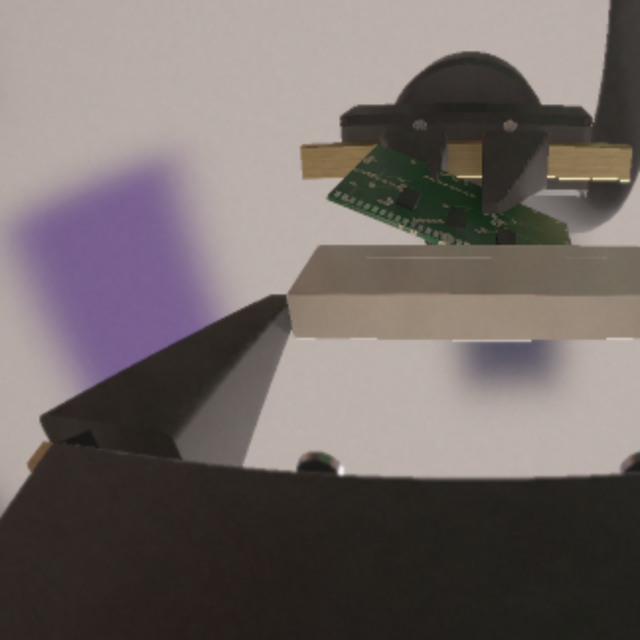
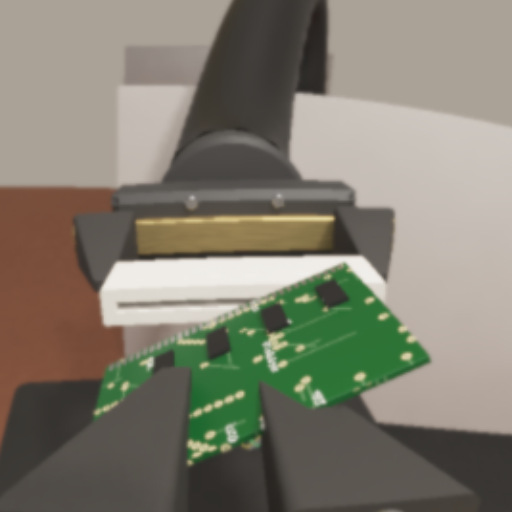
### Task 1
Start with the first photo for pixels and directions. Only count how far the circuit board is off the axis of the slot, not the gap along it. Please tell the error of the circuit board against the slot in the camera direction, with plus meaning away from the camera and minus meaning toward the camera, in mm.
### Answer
-0.8 mm

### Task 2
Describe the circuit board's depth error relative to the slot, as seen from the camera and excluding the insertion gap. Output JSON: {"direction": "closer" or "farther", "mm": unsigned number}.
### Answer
{"direction": "closer", "mm": 0.8}

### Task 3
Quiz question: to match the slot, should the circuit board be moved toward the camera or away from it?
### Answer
Away from it

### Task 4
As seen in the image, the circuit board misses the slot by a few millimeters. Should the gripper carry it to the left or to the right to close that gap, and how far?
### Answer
To the right, 5.8 mm

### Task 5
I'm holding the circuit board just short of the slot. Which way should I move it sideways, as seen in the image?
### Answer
Right.

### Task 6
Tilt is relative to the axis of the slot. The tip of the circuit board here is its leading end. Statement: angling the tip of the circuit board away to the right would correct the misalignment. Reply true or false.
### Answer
true

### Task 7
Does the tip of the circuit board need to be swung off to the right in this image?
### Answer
Yes.

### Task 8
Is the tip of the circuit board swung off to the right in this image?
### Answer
No.
